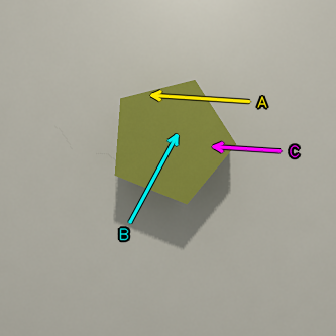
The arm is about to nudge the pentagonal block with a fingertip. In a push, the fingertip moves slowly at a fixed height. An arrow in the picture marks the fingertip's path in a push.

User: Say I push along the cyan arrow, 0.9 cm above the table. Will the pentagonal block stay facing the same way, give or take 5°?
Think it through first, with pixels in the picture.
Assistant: The push goes from (130, 222) to (176, 135).
In the picture, it goes mostly up.
The center of mass is at (171, 142).
The push's line passes through the center of mass.
Pushing up, through the center of mass, slides it with almost no turn.
Answer: Yes.
